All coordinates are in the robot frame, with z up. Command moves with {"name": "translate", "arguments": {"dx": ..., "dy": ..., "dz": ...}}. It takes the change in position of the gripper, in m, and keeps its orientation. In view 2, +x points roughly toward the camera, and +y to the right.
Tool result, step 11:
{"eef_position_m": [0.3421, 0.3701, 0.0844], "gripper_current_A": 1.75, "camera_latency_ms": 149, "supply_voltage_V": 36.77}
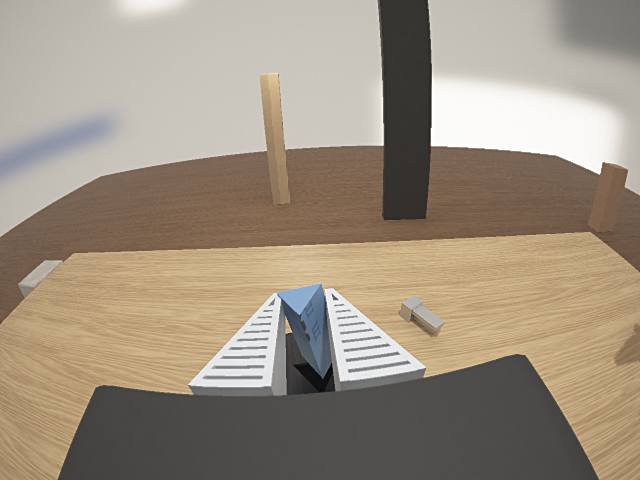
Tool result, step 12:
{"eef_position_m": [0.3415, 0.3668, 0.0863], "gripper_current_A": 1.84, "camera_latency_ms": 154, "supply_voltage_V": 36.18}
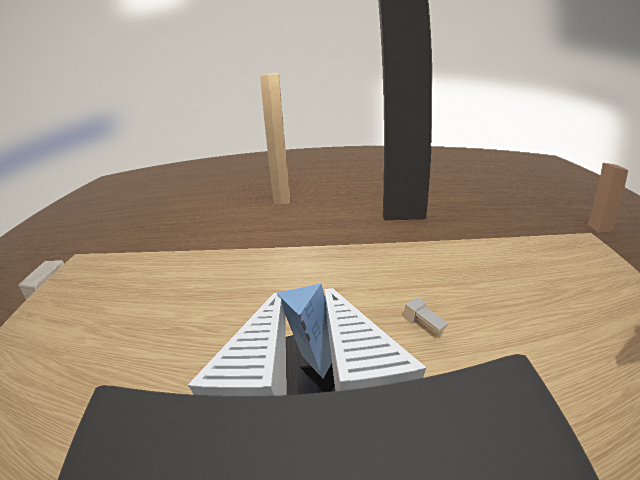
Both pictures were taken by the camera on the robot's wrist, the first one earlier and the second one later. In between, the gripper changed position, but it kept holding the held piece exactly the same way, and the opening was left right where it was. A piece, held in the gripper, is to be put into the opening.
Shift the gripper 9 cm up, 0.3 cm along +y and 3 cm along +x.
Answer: {"name": "translate", "arguments": {"dx": 0.0300, "dy": 0.0030, "dz": 0.0900}}
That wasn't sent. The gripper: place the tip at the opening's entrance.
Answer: {"name": "translate", "arguments": {"dx": 0.0050, "dy": 0.0009, "dz": -0.0060}}
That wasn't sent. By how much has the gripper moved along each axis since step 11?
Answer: [-0.0006, -0.0033, 0.0019]
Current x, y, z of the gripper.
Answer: [0.3415, 0.3668, 0.0863]
